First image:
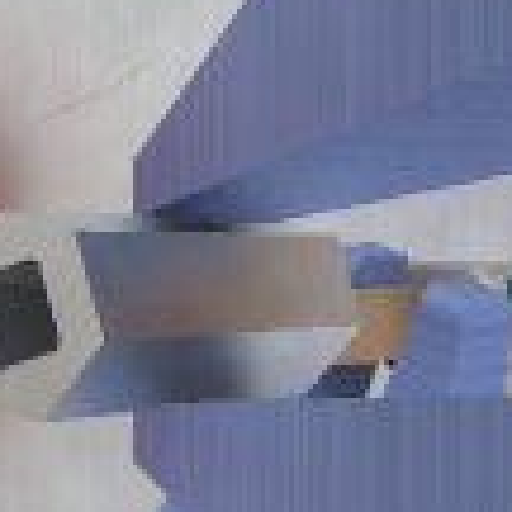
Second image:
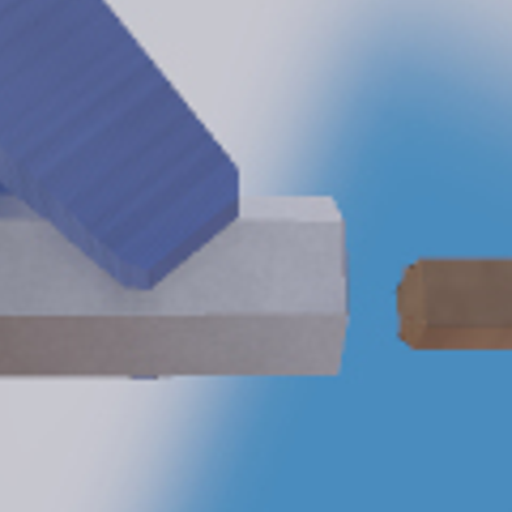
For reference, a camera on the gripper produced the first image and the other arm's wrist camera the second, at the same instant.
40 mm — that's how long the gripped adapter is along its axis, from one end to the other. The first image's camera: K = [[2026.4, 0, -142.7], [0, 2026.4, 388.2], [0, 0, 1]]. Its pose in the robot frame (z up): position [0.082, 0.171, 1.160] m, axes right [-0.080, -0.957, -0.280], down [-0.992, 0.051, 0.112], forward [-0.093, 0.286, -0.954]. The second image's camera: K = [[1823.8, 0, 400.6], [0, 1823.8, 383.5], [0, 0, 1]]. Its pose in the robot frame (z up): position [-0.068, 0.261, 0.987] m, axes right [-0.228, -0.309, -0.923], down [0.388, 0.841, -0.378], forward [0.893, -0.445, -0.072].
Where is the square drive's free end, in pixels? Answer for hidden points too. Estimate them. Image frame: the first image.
(280, 329)

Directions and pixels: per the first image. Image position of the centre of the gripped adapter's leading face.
(281, 305)

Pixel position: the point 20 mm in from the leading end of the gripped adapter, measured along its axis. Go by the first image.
(158, 310)

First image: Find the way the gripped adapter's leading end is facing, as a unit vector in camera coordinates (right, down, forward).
[0.64, -0.05, 0.77]

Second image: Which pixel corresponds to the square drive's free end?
(401, 303)

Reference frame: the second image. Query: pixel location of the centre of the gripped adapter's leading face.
(336, 284)

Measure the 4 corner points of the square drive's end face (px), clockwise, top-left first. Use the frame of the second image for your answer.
(404, 264), (408, 322), (397, 342), (394, 285)

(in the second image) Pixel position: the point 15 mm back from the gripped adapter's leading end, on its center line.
(160, 285)

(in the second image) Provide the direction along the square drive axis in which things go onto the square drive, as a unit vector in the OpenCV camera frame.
[0.98, 0.00, 0.17]

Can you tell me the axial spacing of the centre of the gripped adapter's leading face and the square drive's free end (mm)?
5.1

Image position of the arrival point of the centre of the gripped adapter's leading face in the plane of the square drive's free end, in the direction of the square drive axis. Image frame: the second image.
(394, 285)

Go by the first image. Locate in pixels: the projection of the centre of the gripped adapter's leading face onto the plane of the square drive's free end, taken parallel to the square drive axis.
(308, 304)

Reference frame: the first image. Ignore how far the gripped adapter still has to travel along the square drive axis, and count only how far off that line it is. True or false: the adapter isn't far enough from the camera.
True

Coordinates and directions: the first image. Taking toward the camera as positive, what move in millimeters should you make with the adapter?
-2.8 mm

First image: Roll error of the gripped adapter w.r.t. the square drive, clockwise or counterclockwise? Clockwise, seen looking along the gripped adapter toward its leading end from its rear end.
counterclockwise

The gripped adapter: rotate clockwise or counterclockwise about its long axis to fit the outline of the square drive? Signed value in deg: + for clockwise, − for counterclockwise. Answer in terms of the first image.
+22

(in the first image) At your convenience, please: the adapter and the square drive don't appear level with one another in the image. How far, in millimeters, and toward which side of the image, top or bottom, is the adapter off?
Toward the top, 2.1 mm

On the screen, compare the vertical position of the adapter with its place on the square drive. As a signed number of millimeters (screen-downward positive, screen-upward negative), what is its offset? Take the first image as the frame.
-2.1 mm

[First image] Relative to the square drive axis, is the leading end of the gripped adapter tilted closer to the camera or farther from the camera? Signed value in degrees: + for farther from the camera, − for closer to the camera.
0
